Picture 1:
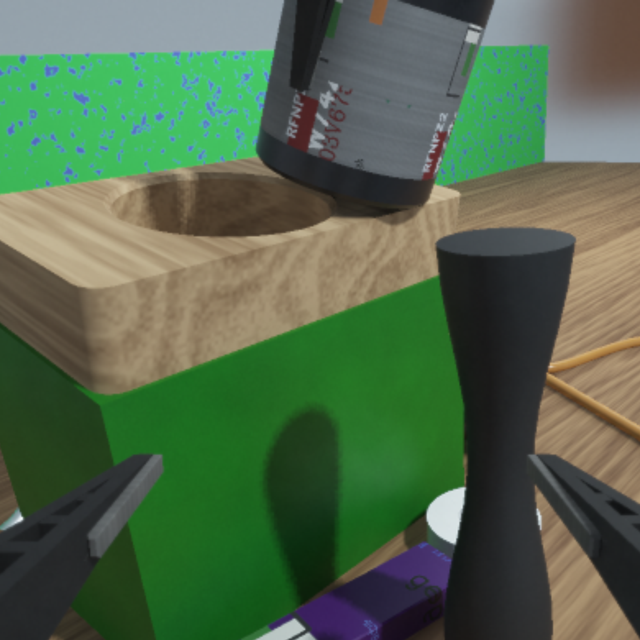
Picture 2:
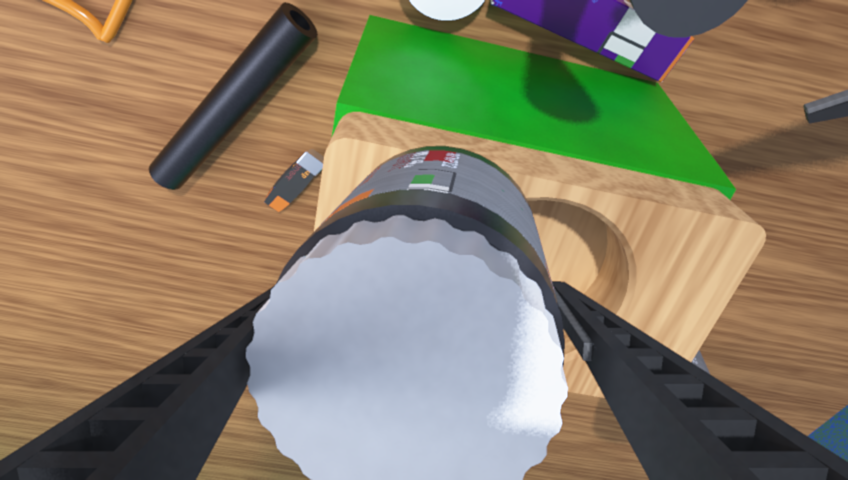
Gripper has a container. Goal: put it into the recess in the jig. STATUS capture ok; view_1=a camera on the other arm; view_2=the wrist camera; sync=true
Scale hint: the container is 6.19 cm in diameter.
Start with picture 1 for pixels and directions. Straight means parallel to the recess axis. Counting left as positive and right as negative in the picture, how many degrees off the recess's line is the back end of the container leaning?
-12°
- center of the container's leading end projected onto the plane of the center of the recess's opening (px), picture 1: [341, 194]

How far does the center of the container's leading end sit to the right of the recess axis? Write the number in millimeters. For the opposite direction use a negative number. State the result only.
39.8

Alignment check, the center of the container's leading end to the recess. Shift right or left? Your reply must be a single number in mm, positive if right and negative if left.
-39.8
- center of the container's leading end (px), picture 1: [342, 177]
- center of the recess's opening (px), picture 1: [223, 200]
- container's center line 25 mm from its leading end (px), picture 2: [431, 268]
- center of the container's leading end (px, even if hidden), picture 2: [439, 239]

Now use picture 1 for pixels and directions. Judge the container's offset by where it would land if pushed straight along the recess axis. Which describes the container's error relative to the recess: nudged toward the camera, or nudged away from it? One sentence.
It's nudged away from the camera.
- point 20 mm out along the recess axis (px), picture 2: [541, 327]
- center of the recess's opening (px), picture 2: [530, 292]
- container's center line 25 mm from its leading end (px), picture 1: [362, 102]
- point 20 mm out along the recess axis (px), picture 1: [221, 136]
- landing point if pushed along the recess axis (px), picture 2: [438, 230]

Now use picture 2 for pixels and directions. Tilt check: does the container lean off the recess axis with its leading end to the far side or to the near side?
far side

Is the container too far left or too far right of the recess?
left

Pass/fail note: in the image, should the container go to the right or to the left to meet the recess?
To the right

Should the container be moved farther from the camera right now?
Yes

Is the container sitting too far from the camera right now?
No
